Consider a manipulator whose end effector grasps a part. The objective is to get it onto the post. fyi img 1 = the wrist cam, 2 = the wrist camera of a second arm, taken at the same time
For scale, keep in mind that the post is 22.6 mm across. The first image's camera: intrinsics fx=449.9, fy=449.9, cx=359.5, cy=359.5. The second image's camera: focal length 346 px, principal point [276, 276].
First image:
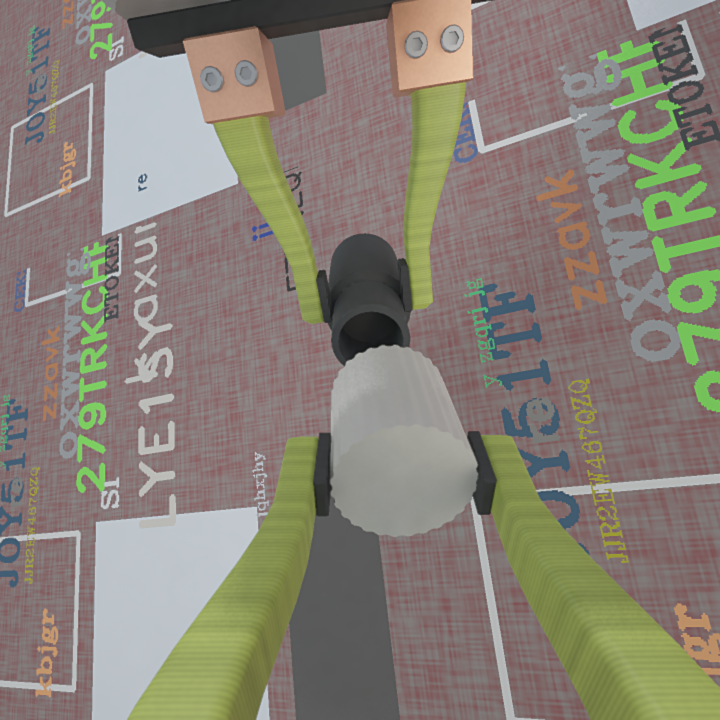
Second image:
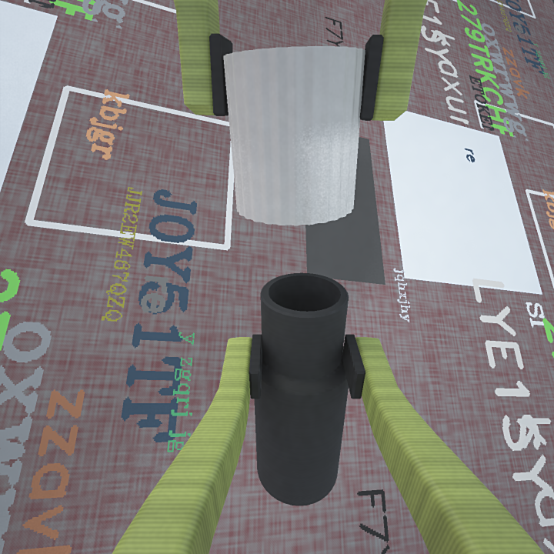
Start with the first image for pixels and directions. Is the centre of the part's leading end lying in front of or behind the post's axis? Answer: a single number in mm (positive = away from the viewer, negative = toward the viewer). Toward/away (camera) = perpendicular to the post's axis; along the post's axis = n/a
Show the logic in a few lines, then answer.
The first image: leading end at [387, 395], post at [370, 341]
The second image: leading end at [294, 206], post at [304, 291]
Let g be the gap along the axis, d the offset away from the first image's camera, and s the offset to the right in the first image
s ≈ 2.9 mm
In the first image it looks 13.6 mm out along the axis: 0.45 g + 0.89 d - 0.02 s = 13.6
In the second image it looks 20.5 mm out along the axis: 0.87 g + 0.49 d - 0.03 s = 20.5
Solving: g = 21.0 mm, d = 4.7 mm
=> 4.7
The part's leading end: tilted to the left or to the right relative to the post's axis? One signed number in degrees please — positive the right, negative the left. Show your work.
Leading end at [387, 395]
30 mm back along its center line: [404, 481]
If it were straight, that would be at [399, 483]
The difference has a component of 4.9 px to the right
At about 5.32 px/mm, that's 4.9 / 5.32 = 0.9 mm
Its rear end leans asin(0.9 / 30) = 2° that way, so its leading end points to the left
=> -2
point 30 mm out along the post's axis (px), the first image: [376, 401]
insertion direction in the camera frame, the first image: [-0.02, -0.49, 0.87]
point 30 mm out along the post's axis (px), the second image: [309, 171]
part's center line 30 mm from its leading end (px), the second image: [293, 59]
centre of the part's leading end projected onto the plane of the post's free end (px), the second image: [292, 283]
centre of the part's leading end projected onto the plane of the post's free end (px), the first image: [382, 354]
